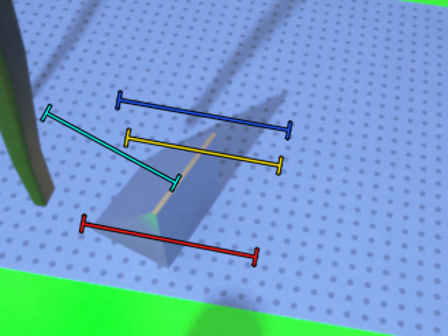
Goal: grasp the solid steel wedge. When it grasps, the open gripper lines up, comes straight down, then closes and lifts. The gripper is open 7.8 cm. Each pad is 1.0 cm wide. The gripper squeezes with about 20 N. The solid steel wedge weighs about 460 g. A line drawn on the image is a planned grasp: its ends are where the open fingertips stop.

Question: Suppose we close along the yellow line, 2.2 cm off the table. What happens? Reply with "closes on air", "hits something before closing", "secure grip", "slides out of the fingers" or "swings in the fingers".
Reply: slides out of the fingers
